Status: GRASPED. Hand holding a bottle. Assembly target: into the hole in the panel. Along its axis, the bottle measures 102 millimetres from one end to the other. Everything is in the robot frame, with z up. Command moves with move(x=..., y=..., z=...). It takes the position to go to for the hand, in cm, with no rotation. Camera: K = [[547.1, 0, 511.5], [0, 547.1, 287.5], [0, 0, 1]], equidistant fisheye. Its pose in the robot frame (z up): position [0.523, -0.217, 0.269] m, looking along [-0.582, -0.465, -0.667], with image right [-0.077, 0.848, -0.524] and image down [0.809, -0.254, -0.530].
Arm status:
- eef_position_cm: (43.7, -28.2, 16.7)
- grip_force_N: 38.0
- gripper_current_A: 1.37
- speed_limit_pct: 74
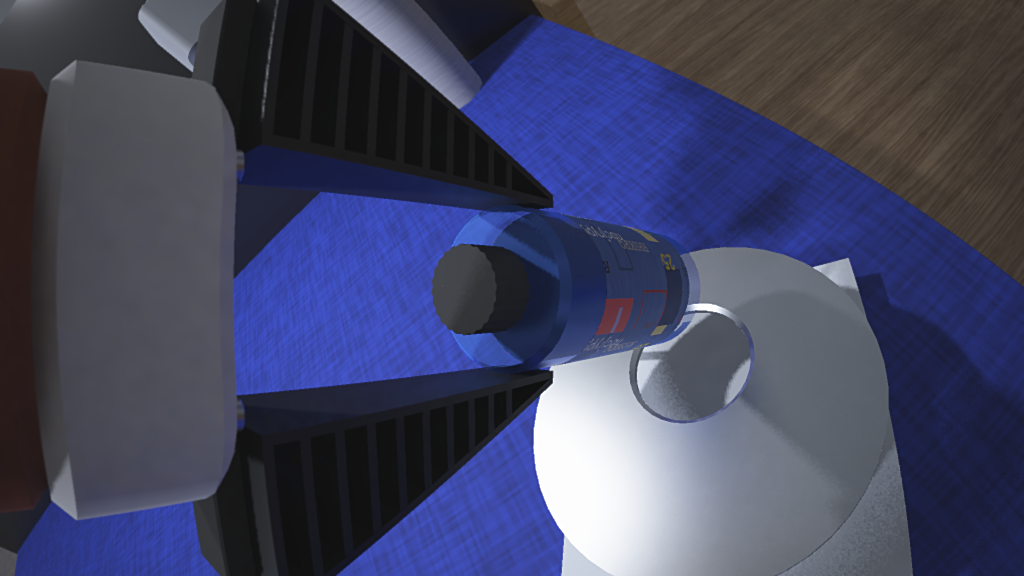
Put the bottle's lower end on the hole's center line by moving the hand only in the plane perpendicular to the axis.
move(x=45.1, y=-27.8, z=16.7)

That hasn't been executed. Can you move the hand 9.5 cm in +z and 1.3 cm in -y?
move(x=43.7, y=-29.5, z=26.2)
